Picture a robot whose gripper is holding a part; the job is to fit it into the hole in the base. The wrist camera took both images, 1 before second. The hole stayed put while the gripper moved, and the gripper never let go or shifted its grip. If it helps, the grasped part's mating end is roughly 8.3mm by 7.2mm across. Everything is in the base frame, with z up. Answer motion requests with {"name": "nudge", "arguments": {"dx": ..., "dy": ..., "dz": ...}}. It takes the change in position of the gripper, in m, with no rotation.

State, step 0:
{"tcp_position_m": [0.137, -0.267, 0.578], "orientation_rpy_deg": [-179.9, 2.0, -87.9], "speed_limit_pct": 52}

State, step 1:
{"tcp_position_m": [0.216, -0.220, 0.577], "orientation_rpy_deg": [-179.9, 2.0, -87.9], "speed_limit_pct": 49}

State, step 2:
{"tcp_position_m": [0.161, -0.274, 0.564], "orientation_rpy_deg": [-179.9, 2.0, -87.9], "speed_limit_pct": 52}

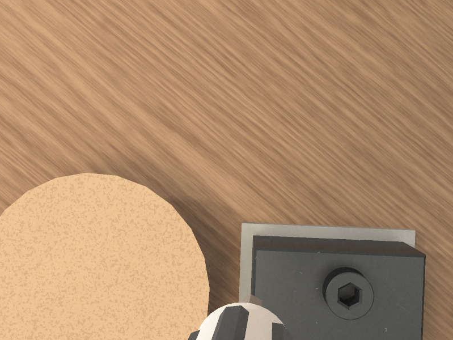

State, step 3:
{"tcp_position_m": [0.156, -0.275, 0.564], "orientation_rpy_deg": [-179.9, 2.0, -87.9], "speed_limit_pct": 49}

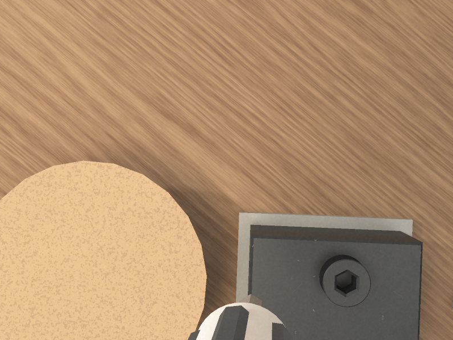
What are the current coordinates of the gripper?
[0.156, -0.275, 0.564]

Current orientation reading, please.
[-179.9, 2.0, -87.9]
